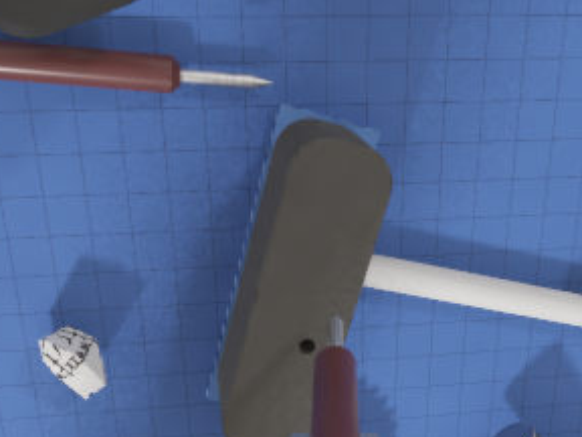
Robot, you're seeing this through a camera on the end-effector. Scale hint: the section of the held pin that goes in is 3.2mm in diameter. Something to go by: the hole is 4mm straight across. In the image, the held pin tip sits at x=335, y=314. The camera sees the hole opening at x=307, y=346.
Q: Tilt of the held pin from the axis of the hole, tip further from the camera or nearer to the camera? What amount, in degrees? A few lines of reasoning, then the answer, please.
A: If it were straight, the held pin would be seen about 24° from end-on
It's seen about 25° from end-on
Its back end leans 25 - 24 = 1° further from the camera, so its tip points nearer to the camera
=> 1° nearer
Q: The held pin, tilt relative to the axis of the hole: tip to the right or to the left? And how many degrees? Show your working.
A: Tip at x=335, y=314
30 mm back along its center line: x=335, y=379
If it were straight, that would be at x=361, y=370
The difference has a component of 27.8 px to the left
At about 5.09 px/mm, that's 27.8 / 5.09 = 5.5 mm
Its back end leans asin(5.5 / 30) = 11° that way, so its tip points to the right
=> 11° right
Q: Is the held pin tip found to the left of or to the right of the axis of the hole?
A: Right
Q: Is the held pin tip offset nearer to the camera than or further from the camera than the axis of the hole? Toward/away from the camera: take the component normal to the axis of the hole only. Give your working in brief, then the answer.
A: Tip at x=335, y=314, hole at x=307, y=346
Gap along the axis ≈ 7.0 mm
Pushed straight in, it lands at x=330, y=303
Its miss has a component of 31.0 px nearer to the camera
Scale that way ≈ 3.83 px/mm
Offset = 31.0 / 3.83 = 8.1 mm
=> Nearer
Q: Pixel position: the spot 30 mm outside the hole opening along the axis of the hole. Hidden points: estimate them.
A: x=326, y=403
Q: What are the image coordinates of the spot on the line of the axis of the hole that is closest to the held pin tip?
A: x=311, y=358
